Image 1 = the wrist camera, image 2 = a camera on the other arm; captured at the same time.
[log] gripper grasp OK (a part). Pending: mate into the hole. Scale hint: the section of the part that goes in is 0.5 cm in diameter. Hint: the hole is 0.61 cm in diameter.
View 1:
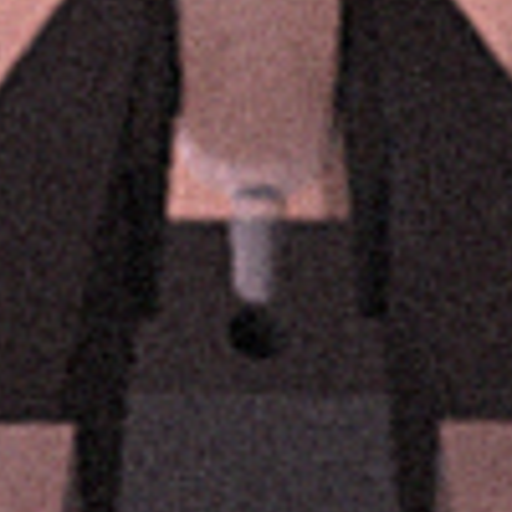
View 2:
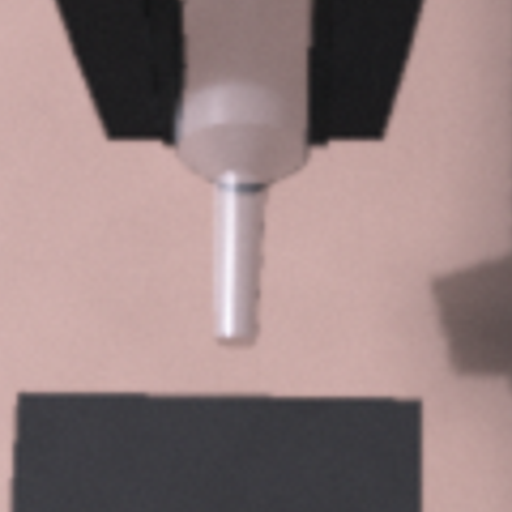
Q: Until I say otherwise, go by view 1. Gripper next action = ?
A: It's lined up and straight, so slide it straight in.
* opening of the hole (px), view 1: [258, 332]
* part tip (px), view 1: [258, 283]
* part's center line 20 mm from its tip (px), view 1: [258, 132]
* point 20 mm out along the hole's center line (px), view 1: [258, 191]
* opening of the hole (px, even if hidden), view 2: [233, 416]
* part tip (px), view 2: [236, 341]
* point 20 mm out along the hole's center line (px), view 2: [240, 218]
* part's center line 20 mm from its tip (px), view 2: [242, 147]
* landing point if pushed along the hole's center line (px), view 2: [233, 416]
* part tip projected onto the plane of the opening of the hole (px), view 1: [258, 332]
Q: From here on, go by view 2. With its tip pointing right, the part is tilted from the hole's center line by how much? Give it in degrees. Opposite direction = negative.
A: 0
